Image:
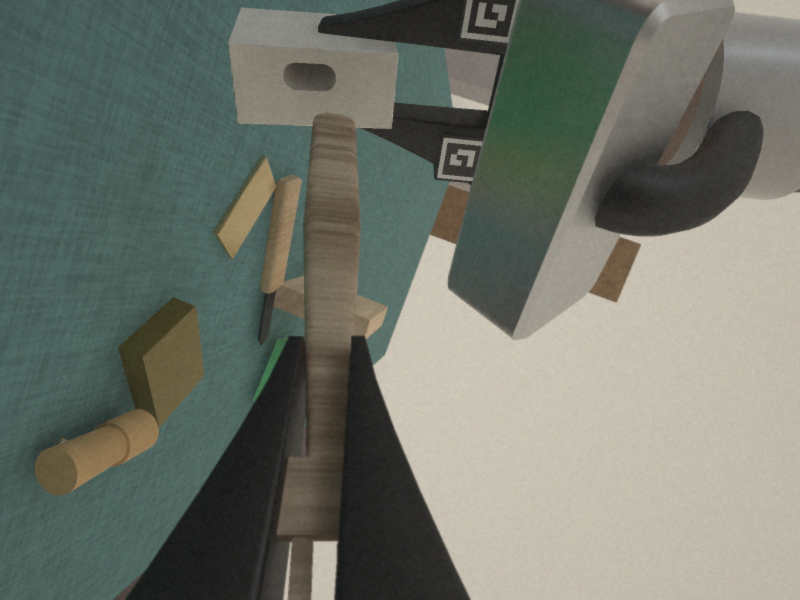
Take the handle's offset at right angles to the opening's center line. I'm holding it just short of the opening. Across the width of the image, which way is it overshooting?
To the right.

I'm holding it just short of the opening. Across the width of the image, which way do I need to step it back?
To the left.

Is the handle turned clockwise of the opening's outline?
Yes.

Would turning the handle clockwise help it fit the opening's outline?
No.

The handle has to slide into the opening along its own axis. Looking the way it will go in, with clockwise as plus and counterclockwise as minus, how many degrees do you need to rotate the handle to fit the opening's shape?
-5°

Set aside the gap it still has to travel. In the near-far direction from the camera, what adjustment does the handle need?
Move it nearer the camera.

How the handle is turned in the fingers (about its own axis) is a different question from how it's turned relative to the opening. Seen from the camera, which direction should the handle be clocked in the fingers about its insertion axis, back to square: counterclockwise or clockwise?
counterclockwise

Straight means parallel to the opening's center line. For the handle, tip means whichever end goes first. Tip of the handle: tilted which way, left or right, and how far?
2° to the right
